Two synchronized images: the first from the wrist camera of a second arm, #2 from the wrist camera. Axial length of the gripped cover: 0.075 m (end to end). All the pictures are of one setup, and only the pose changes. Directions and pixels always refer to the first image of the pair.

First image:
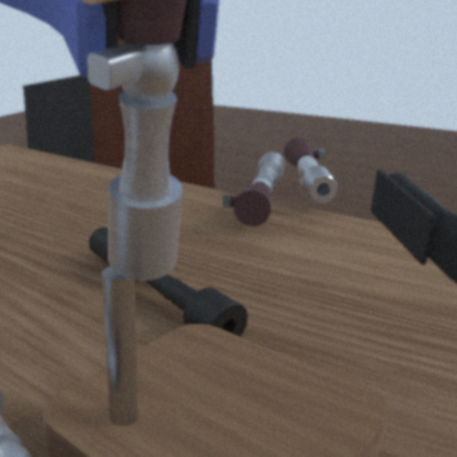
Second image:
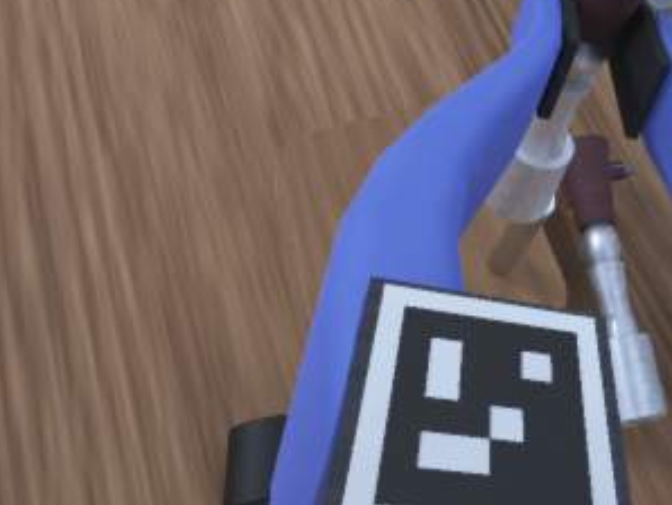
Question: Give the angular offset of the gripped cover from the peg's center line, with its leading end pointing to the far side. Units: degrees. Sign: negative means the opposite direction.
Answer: 13
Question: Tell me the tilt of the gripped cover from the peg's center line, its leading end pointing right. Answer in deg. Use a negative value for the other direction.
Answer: -3
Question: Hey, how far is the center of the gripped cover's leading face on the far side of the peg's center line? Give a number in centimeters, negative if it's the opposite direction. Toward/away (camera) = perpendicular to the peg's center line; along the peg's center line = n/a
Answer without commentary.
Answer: 0.23

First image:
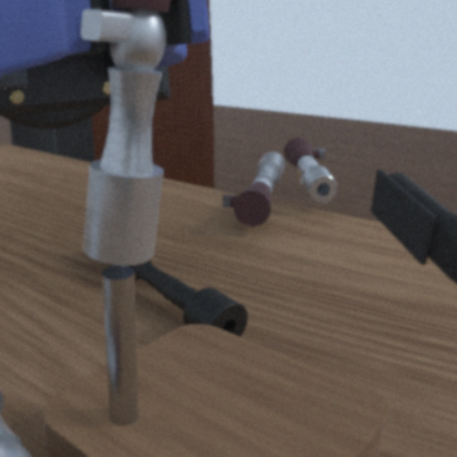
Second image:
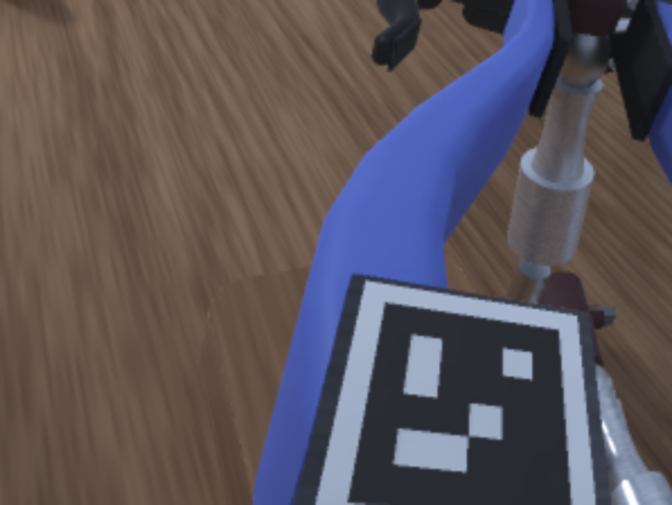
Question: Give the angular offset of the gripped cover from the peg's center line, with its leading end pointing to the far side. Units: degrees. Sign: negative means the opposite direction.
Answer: -2
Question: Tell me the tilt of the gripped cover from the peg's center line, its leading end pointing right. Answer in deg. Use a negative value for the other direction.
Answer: -8
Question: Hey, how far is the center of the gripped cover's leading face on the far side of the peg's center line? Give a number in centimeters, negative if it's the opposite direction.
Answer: -0.14

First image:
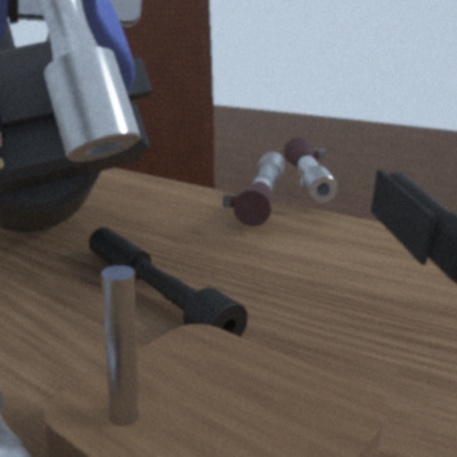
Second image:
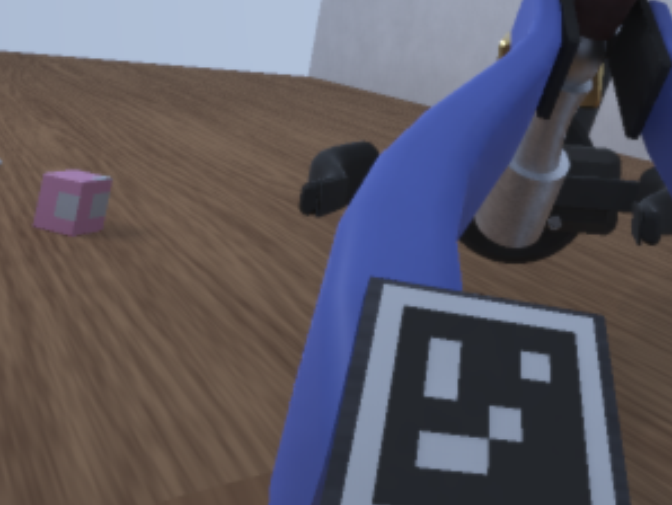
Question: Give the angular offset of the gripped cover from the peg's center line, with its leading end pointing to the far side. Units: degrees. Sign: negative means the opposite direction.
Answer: -29
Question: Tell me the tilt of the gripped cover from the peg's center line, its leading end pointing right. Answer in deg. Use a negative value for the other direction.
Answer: 13
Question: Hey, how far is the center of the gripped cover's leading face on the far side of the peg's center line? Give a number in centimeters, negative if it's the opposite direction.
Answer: -0.36

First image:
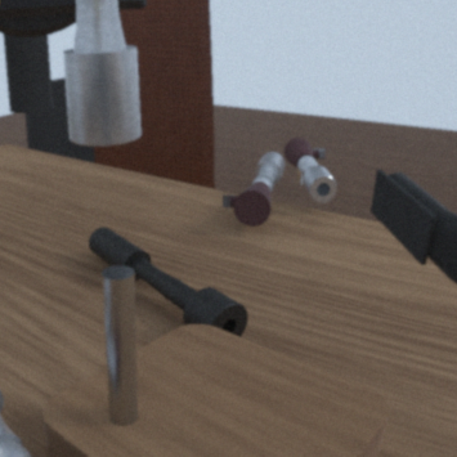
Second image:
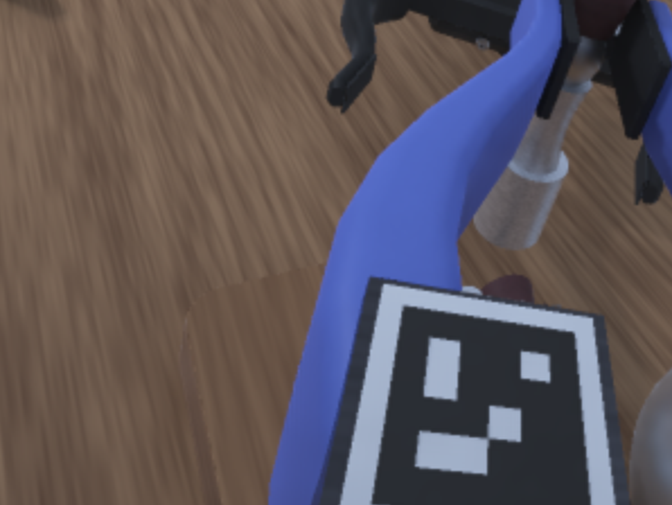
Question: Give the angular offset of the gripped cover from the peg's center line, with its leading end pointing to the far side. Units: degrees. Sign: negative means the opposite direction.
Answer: 1
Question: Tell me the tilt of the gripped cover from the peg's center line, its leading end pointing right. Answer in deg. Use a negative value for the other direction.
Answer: 0
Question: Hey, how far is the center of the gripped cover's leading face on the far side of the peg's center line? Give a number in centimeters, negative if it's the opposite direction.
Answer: 0.47

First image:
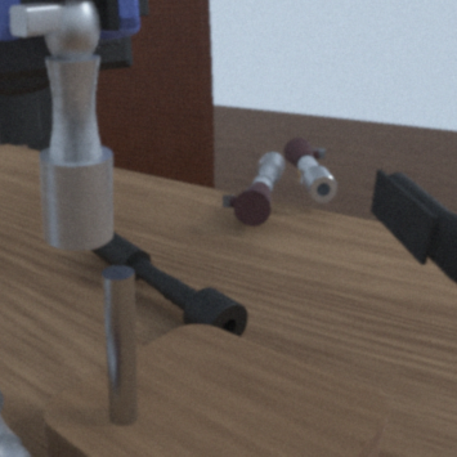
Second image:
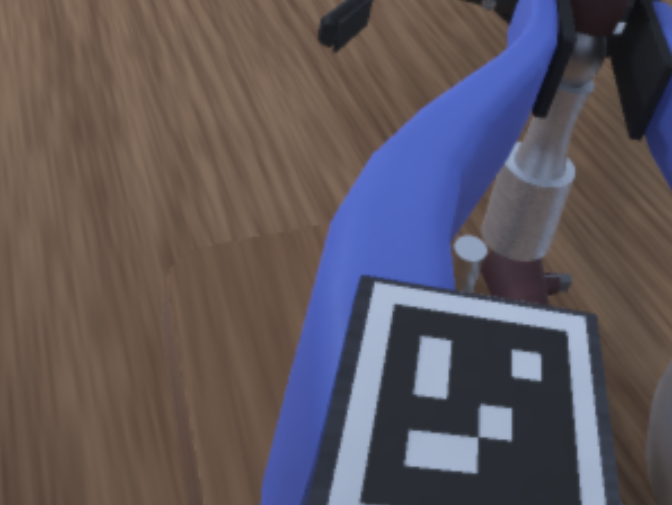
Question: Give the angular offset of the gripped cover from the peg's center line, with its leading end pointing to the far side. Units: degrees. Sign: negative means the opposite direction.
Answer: 3
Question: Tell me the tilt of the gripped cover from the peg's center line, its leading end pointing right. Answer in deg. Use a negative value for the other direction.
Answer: -2
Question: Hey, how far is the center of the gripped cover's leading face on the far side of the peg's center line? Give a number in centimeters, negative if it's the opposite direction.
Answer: 0.18
